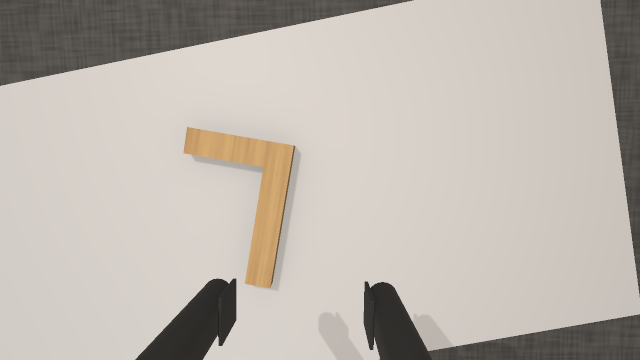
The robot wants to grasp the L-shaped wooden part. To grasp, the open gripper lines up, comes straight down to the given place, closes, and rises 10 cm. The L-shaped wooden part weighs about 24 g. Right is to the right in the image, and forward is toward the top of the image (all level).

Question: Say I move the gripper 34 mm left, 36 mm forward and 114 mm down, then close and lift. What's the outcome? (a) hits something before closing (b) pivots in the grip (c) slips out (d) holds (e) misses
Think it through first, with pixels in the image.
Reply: Open fingertips: (232, 190) and (303, 191)
Their height above the table: 3 mm
Way in: clear.
The fingers overlap it by 10 mm from their tips.
Width at the pads: 21 mm
Once gripped, the pads press on it head-on.
Weight: about 24 g
Center of mass: (255, 190), 14 mm horizontally from the middle of where it's gripped
The pads can hold that.
Answer: d

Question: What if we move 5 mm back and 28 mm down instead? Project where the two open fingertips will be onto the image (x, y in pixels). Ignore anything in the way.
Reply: (251, 285) and (357, 287)

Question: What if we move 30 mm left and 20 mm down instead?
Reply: (188, 280) and (298, 283)
